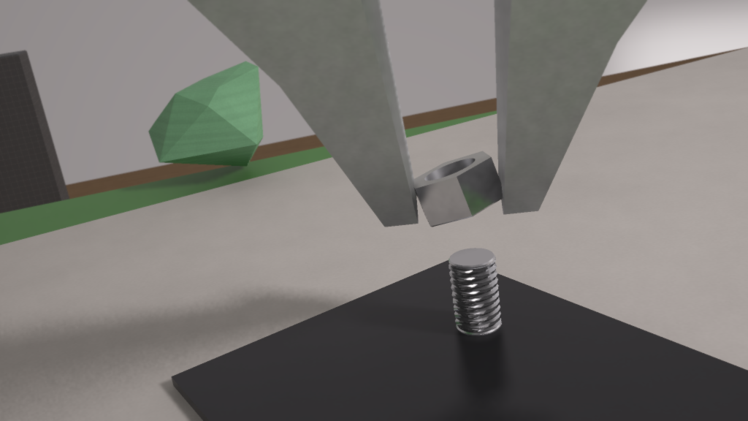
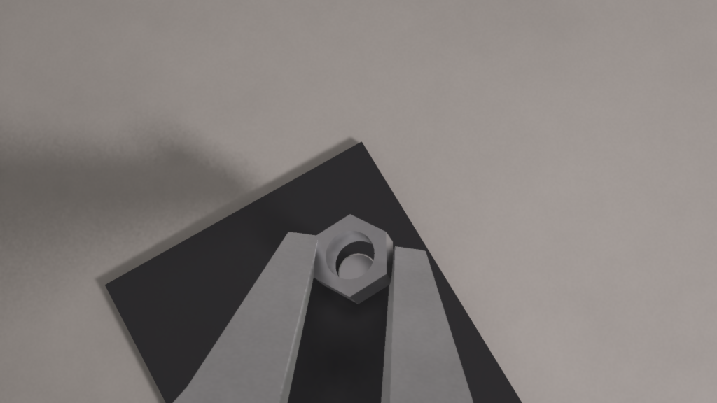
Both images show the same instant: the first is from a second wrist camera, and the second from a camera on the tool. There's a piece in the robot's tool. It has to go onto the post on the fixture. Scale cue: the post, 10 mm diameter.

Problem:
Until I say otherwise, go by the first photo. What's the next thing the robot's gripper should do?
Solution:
Swing the piece's upper end 15° right and 5° to the near side, pivoting on its leading end. Move the piece 0.1 cm to the near side. Then guide it straight on.
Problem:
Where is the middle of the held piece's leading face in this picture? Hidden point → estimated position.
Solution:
(464, 207)
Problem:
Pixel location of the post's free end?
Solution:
(471, 256)
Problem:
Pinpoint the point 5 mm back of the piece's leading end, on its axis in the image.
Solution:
(456, 185)
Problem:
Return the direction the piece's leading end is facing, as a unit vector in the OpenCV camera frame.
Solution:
[0.38, 0.90, 0.20]
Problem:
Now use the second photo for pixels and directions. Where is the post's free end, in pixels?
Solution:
(358, 273)
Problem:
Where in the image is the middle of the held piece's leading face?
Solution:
(358, 264)
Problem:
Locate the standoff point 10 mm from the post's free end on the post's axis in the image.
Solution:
(359, 268)
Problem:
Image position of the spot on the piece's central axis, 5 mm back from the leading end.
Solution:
(353, 258)
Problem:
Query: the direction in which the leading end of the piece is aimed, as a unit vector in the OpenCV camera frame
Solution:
[0.22, 0.32, 0.92]
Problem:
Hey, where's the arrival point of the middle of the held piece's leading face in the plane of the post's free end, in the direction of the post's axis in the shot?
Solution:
(357, 269)
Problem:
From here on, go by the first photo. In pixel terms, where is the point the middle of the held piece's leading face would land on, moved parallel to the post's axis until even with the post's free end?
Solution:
(469, 255)
